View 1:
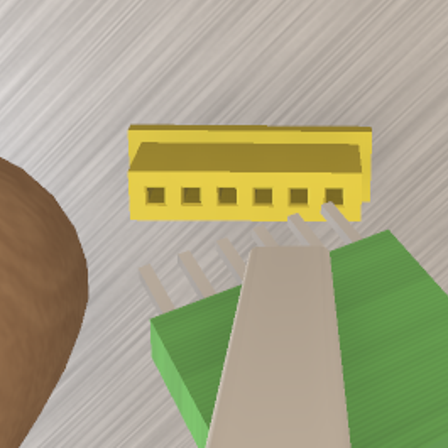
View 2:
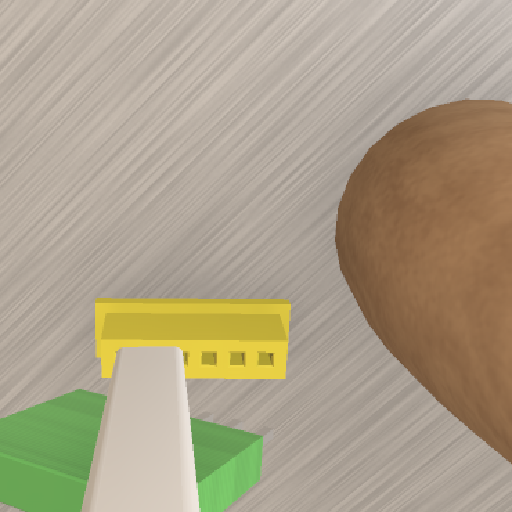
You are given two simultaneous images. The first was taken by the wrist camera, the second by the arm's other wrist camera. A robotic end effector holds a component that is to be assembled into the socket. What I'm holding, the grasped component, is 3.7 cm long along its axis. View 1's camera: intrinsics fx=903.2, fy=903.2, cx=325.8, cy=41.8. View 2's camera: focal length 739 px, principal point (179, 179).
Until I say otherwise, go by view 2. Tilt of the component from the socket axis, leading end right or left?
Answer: Right
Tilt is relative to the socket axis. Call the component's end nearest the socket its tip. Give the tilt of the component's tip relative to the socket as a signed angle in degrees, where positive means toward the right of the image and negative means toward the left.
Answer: +29°
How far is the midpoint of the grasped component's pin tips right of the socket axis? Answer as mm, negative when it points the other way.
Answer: 0
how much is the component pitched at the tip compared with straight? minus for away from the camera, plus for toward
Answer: -19°
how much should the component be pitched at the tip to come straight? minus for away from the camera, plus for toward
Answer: +19°
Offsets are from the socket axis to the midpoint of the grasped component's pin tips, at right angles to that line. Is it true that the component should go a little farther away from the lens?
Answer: No
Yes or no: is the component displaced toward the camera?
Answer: No
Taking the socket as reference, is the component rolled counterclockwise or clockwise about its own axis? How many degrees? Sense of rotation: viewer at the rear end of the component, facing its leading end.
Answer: Counterclockwise, 1°
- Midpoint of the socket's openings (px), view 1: (245, 196)
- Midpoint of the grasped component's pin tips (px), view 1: (239, 237)
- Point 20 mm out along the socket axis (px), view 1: (233, 270)
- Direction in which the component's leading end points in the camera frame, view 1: [-0.51, -0.48, 0.71]
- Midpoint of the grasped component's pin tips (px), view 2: (194, 413)
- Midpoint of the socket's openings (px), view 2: (194, 359)
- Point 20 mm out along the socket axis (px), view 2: (198, 427)
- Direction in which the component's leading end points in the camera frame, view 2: [0.49, 0.02, 0.87]
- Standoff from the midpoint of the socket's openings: 14 mm
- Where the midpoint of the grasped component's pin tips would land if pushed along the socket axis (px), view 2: (192, 366)
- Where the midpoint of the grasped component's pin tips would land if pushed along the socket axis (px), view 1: (247, 187)
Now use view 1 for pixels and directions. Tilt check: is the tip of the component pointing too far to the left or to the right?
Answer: left
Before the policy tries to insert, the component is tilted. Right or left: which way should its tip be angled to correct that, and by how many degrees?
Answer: Right, 32 degrees
